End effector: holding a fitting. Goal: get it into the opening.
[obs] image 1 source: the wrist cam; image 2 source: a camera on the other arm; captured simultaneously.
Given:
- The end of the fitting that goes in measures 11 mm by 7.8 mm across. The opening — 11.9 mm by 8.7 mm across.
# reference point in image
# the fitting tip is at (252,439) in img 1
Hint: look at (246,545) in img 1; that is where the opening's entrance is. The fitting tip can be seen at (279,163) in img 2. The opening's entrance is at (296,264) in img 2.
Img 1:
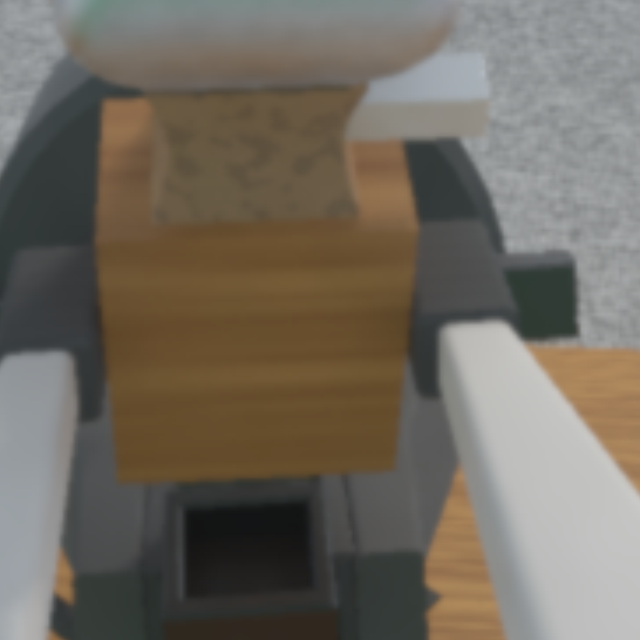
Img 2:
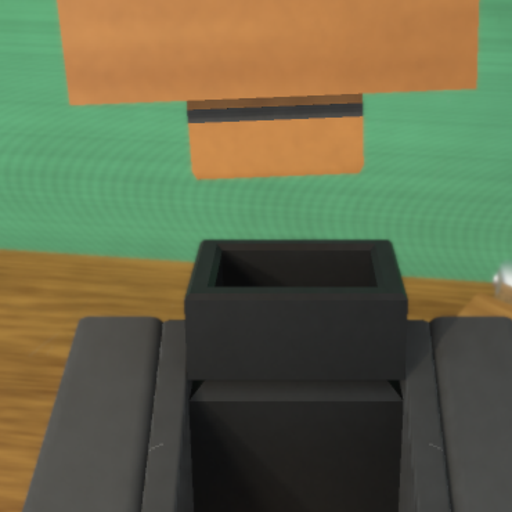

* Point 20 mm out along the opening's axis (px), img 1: (236,410)
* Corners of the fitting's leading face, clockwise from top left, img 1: (195,406), (305,401), (312,473), (196,479)
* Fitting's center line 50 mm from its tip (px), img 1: (253,30)
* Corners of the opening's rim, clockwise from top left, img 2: (222,245), (370,245), (378,285), (213,285)
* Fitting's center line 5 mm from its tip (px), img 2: (275,89)
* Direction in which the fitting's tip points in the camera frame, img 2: [0.04, 0.93, 0.36]
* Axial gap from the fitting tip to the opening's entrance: 9 mm
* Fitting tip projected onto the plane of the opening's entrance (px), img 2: (280,287)
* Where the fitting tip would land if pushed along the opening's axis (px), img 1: (256,497)
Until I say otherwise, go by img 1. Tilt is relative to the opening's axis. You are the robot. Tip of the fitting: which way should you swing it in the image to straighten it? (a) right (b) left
a
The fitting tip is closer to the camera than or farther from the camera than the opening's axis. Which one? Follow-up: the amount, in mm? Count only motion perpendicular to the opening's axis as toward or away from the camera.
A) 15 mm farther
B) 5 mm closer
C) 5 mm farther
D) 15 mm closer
C
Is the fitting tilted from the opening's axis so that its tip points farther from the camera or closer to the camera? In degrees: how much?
Farther, 1.4°
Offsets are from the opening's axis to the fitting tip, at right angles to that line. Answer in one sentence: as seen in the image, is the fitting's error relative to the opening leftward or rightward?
Its error is rightward.
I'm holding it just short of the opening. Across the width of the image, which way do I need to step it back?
To the left.
